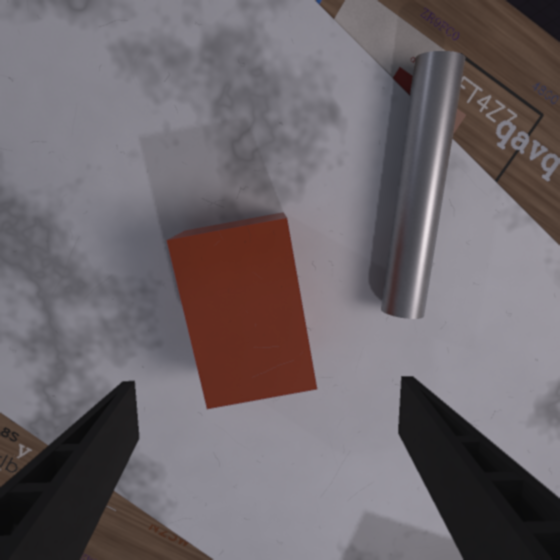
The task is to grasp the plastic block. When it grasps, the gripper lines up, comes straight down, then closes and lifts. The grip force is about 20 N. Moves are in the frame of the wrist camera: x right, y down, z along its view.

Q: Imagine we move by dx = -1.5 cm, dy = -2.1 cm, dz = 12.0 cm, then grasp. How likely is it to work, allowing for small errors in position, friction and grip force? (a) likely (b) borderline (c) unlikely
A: a
